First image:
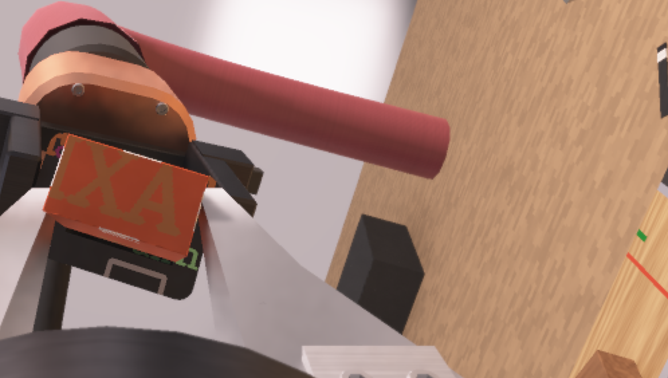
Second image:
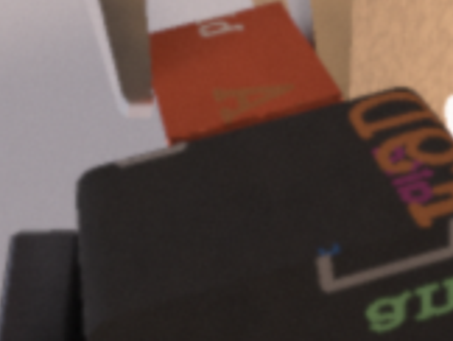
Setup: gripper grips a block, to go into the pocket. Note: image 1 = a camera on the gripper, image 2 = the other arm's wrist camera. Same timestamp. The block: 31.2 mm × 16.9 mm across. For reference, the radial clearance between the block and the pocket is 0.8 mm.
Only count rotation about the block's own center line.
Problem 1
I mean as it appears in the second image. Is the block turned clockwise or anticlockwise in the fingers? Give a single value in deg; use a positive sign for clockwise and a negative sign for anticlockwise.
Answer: -17
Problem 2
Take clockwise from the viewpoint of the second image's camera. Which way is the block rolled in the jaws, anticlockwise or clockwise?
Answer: Anticlockwise
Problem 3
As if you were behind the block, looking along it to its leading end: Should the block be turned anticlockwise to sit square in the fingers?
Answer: Yes
